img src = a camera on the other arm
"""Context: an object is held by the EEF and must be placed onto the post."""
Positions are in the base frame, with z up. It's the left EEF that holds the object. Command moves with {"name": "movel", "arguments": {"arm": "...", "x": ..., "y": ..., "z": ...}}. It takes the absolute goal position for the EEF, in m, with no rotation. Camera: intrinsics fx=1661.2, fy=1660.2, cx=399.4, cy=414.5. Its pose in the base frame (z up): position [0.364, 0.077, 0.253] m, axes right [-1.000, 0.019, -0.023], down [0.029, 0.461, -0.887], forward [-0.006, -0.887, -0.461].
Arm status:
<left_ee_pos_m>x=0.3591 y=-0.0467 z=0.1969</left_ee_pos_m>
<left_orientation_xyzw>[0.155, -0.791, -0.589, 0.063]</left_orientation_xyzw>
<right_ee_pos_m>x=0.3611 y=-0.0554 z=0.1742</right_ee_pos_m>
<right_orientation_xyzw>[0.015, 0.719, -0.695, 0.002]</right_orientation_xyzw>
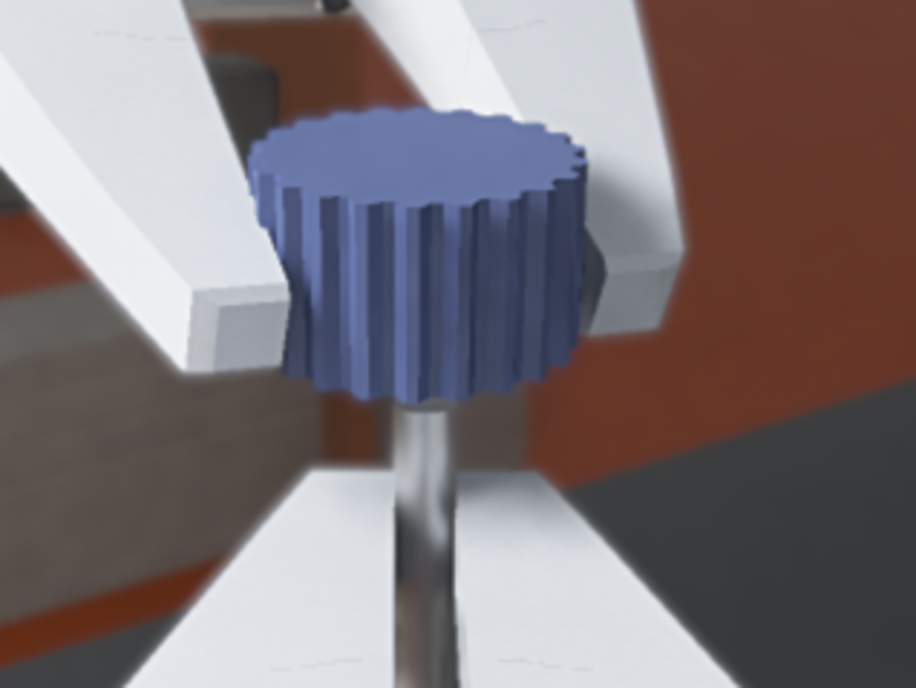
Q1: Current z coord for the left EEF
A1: 0.1969
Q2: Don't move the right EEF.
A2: {"name": "movel", "arguments": {"arm": "right", "x": 0.3611, "y": -0.0554, "z": 0.1742}}
